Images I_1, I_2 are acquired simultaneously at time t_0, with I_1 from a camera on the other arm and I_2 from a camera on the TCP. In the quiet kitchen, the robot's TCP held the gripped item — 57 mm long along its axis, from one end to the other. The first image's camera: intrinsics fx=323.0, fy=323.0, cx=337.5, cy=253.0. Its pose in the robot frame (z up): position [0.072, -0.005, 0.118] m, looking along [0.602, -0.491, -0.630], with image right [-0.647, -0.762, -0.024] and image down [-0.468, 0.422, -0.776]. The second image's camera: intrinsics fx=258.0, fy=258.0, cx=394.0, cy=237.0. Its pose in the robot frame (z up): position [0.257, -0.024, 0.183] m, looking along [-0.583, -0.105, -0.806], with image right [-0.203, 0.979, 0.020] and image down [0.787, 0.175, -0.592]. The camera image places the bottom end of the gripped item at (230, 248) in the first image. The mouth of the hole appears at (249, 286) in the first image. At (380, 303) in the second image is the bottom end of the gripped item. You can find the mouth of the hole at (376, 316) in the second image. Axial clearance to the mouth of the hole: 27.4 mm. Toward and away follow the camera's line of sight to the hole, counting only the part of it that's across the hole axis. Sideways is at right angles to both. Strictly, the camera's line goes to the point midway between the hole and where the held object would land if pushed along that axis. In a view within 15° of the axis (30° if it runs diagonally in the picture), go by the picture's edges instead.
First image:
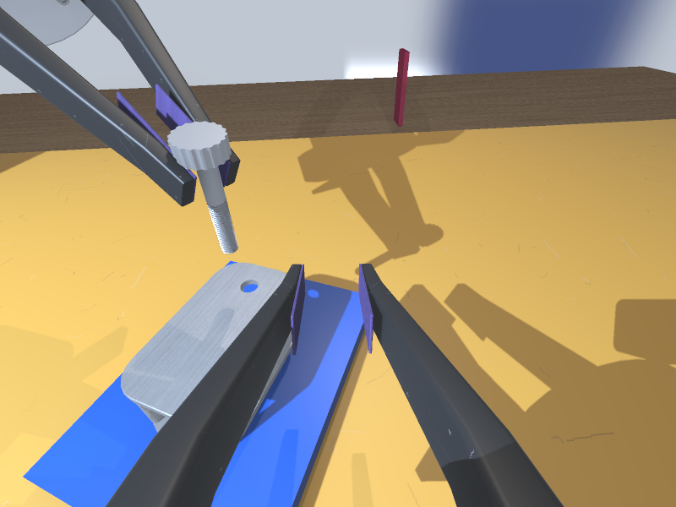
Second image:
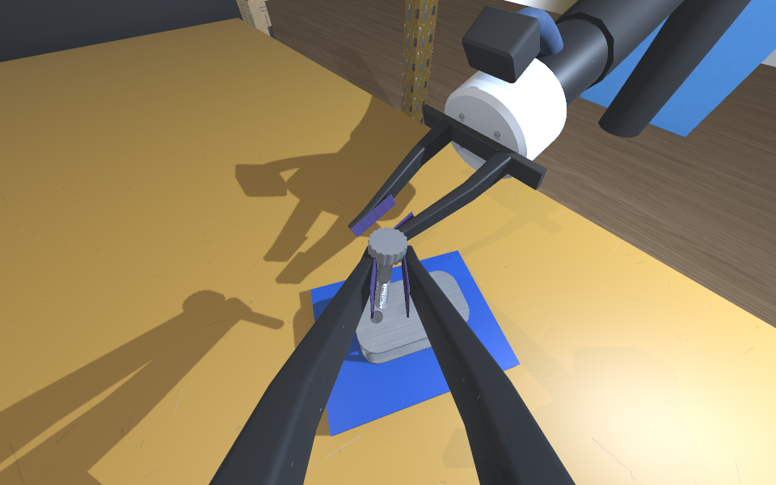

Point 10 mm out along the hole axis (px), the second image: (375, 312)
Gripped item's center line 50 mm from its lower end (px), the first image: (202, 152)
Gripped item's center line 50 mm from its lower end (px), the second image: (387, 250)
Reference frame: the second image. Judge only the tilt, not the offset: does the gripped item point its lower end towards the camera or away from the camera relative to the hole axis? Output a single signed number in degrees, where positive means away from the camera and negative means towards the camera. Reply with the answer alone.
-9
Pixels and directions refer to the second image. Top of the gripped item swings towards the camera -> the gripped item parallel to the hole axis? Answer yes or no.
Yes
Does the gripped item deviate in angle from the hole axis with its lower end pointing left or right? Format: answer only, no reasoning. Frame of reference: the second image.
Left
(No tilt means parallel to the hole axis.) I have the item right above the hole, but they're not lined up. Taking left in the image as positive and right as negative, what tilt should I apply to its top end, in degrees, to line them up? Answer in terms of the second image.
6°
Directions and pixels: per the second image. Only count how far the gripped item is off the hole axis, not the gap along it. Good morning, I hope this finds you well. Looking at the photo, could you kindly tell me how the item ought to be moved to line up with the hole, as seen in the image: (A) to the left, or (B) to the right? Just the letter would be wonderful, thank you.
A
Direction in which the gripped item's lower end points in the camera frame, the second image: [-0.10, 0.71, 0.69]
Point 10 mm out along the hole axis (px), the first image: (245, 272)
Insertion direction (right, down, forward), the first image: [0.02, 0.78, 0.63]
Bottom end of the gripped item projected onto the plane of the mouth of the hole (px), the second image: (381, 318)
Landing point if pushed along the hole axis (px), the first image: (242, 289)
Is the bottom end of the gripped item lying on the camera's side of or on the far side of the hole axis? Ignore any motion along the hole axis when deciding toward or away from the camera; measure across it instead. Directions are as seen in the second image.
Camera's side
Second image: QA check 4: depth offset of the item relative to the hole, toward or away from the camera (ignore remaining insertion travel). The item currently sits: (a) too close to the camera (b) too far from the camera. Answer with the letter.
a
